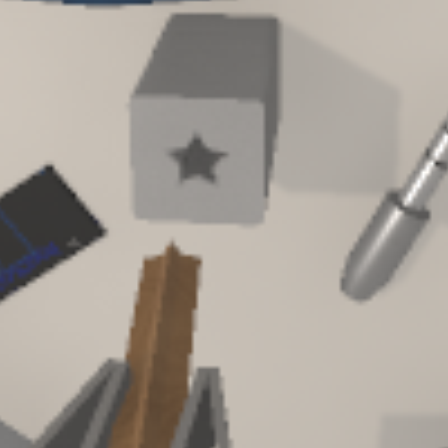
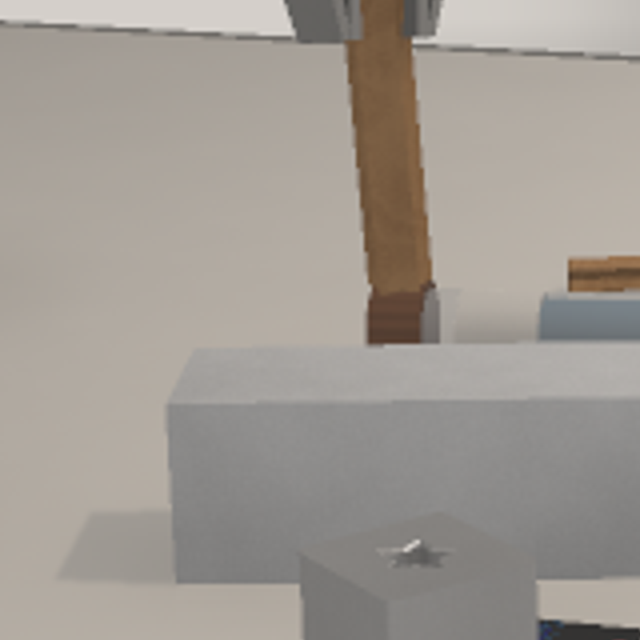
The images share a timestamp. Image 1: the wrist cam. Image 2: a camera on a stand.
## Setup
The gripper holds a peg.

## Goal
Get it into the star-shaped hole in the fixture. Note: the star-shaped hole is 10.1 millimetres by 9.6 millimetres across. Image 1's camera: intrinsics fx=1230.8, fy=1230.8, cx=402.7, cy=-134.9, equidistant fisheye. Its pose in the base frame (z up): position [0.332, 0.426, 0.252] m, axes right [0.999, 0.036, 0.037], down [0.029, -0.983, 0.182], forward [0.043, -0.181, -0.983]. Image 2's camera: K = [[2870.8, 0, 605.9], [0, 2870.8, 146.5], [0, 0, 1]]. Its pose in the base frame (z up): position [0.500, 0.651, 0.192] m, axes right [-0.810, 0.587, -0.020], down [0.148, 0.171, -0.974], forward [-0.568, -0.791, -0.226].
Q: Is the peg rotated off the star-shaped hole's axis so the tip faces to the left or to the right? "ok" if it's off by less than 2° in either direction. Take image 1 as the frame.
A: left
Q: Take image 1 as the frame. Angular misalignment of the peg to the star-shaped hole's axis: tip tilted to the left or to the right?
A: left
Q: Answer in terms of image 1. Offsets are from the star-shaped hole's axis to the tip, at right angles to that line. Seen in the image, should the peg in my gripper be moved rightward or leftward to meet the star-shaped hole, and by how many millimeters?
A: Leftward, 1 mm
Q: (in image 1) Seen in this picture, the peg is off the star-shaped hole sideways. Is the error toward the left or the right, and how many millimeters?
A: Toward the right, 1 mm
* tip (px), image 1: [173, 265]
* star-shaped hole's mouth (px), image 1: [197, 162]
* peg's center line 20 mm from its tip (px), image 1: [163, 334]
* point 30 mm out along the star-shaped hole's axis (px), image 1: [174, 239]
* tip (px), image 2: [400, 286]
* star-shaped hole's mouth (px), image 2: [416, 555]
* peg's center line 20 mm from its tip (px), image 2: [387, 142]
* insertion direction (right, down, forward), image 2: [0.02, 0.97, 0.23]
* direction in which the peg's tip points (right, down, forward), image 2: [0.07, 0.96, 0.26]
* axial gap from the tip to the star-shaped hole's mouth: 38 mm
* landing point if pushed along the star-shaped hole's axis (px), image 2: [410, 556]
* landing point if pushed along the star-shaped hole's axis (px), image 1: [202, 162]
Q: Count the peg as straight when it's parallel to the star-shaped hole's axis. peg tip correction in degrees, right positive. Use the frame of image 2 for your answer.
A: -3
